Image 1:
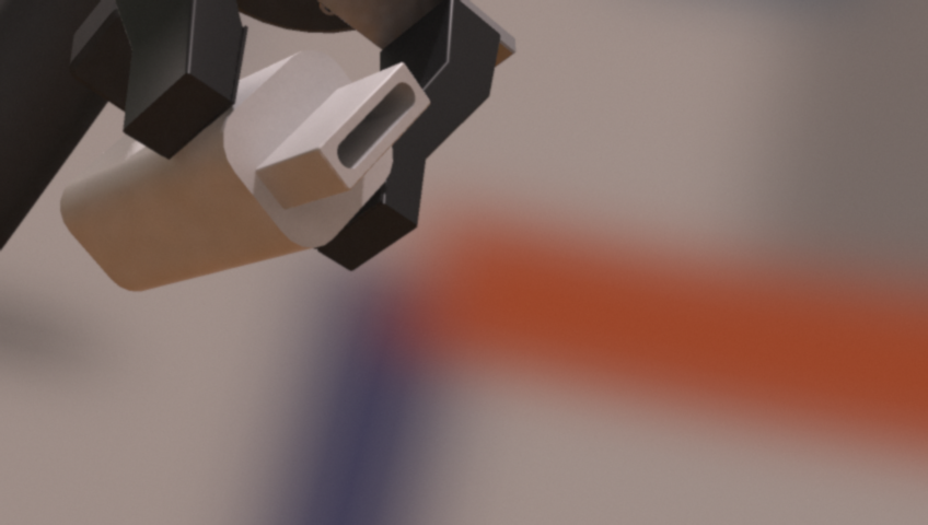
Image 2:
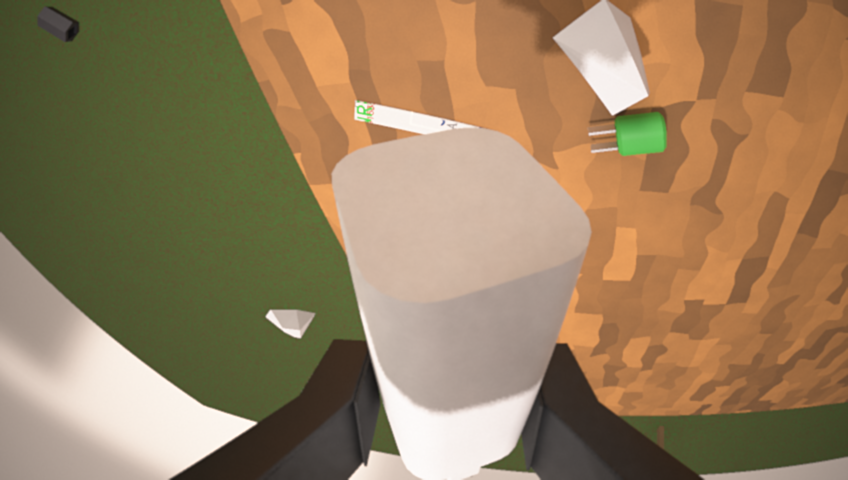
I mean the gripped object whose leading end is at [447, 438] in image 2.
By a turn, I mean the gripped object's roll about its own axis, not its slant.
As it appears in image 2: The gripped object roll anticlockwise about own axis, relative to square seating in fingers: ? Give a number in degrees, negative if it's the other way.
22
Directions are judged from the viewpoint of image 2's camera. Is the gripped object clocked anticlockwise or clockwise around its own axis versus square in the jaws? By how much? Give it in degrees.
anticlockwise, 22 deg
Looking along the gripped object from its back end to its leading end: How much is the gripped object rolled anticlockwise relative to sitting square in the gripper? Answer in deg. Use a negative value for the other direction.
22
